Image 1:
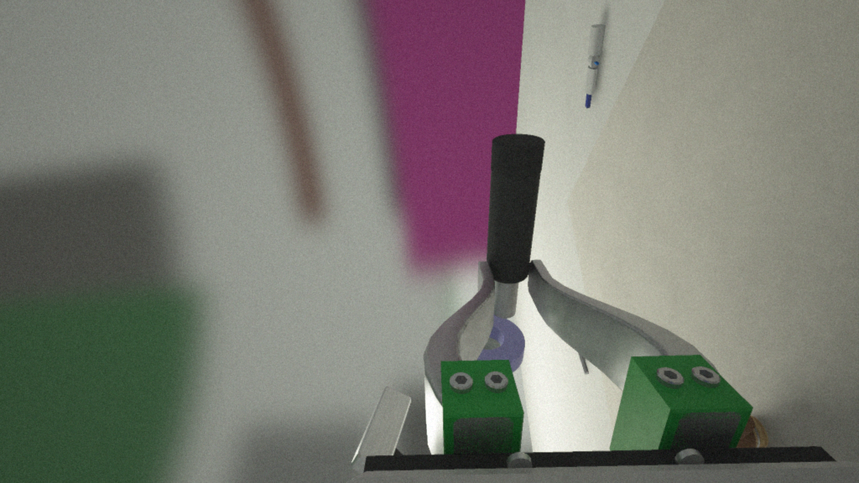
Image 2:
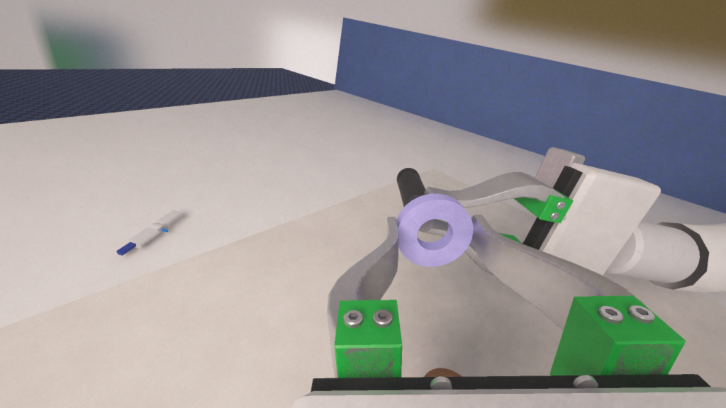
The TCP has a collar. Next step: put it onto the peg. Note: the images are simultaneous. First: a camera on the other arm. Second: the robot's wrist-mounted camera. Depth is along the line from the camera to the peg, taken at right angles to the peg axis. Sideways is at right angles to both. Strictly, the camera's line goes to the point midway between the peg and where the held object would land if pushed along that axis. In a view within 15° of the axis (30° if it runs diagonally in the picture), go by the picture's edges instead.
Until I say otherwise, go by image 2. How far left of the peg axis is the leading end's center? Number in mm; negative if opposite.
-2.9

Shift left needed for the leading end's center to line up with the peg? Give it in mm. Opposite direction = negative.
2.9

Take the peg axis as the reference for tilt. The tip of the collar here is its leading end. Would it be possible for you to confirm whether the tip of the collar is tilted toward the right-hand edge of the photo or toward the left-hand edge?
It is tilted toward the left-hand edge.

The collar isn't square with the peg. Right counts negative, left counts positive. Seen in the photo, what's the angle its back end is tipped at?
-3°

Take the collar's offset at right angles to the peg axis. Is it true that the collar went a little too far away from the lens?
No

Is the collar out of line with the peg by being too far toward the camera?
Yes
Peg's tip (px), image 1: x=503, y=310
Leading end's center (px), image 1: x=485, y=336
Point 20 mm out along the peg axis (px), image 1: x=500, y=340
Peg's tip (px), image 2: x=424, y=223
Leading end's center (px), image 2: x=431, y=227
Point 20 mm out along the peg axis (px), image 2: x=430, y=240
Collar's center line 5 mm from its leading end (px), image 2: x=433, y=231
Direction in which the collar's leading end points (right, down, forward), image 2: [-0.03, -0.40, 0.91]
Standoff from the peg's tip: 19.0 mm
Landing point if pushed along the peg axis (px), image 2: x=425, y=212
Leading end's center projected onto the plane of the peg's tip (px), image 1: x=487, y=308
